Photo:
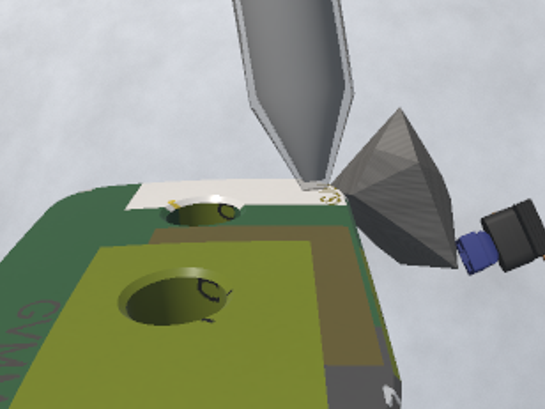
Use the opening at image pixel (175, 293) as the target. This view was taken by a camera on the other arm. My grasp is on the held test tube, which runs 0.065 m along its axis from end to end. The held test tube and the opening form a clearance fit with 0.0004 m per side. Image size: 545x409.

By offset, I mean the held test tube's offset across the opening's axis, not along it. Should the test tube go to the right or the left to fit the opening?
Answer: It should go to the left.

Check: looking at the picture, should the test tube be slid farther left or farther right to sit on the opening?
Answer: Farther left

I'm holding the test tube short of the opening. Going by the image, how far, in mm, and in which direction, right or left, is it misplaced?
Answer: 13.4 mm, right

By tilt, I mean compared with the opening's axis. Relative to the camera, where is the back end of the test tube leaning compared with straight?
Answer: Away from the camera

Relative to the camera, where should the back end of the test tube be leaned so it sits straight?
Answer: Toward the camera

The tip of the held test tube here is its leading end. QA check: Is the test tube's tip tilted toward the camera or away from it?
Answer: The tip is tilted 14° toward the camera.

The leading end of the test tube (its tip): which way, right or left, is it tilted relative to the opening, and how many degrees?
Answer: Right, 8°

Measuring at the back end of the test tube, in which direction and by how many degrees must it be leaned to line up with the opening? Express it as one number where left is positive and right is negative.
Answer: -8°

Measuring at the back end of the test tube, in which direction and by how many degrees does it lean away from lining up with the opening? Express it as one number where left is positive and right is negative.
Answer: +8°

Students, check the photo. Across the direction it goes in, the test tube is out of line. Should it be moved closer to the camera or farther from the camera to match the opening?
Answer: Closer

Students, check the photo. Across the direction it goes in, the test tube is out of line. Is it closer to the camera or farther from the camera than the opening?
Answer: Farther

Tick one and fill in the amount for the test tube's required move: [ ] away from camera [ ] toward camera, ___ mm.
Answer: Toward camera, 0.7 mm
